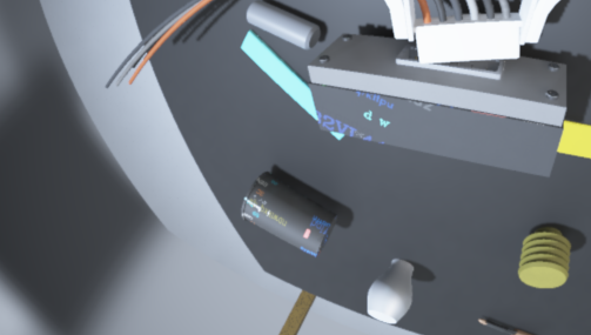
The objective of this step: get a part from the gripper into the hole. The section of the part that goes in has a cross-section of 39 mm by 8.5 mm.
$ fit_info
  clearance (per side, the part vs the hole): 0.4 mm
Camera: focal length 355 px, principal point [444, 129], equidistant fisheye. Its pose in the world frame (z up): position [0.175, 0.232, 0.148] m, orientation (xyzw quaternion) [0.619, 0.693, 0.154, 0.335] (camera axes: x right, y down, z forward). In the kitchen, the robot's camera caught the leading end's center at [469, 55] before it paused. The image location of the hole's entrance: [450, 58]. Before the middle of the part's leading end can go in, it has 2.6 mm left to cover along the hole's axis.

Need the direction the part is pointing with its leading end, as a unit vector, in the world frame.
[1.00, 0.10, 0.00]
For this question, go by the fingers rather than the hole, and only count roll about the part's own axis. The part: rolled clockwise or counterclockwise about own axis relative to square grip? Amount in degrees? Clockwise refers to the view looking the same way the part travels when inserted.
0 degrees
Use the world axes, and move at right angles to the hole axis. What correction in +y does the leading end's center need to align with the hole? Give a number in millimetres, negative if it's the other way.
-8
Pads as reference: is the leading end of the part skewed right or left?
right
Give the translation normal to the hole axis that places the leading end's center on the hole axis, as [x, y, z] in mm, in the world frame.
[0.0, -7.6, 0.3]
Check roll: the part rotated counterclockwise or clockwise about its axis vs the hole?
counterclockwise
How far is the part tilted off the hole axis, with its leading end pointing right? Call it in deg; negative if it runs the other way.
+6
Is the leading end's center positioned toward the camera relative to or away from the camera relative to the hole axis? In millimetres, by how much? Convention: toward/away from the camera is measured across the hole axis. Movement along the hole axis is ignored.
toward, 1 mm
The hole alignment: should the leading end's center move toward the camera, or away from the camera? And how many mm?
away, 1 mm
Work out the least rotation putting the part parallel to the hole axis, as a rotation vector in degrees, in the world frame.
[0, 0, -6]
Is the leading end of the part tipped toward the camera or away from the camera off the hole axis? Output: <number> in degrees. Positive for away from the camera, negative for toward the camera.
-1
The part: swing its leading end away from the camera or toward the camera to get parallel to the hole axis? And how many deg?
away, 1 degree
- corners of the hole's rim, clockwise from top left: [408, 47], [500, 60], [497, 72], [400, 57]
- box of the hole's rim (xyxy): [400, 47, 500, 72]
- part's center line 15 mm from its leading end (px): [467, 20]
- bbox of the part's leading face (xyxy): [419, 48, 519, 63]
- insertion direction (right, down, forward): [-0.01, 0.76, 0.66]
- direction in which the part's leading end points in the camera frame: [0.09, 0.77, 0.63]
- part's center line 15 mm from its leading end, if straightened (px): [471, 21]
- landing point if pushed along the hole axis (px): [469, 61]
